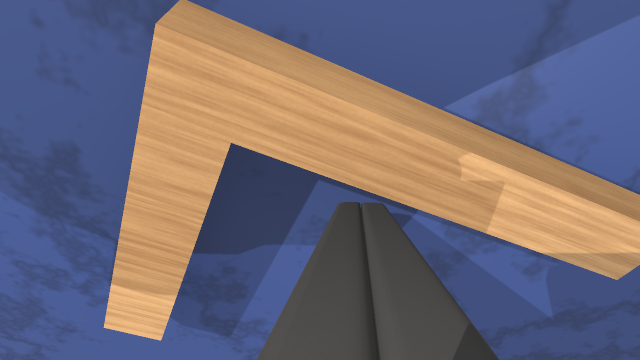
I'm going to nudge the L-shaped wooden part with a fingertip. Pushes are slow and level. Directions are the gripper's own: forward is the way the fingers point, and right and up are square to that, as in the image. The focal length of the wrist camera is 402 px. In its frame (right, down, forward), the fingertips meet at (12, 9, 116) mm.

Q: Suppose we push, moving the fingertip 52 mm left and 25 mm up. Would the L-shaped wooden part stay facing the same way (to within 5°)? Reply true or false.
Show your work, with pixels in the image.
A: The push goes from (360, 210) to (159, 134).
In the image, it goes mostly left.
The center of mass is at (310, 193).
The push's line passes through the center of mass.
Pushing left, through the center of mass, slides it with almost no turn.
Answer: true

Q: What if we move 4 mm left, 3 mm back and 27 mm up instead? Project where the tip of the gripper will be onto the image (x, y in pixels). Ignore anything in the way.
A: (351, 139)

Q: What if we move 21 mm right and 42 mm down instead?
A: (411, 297)
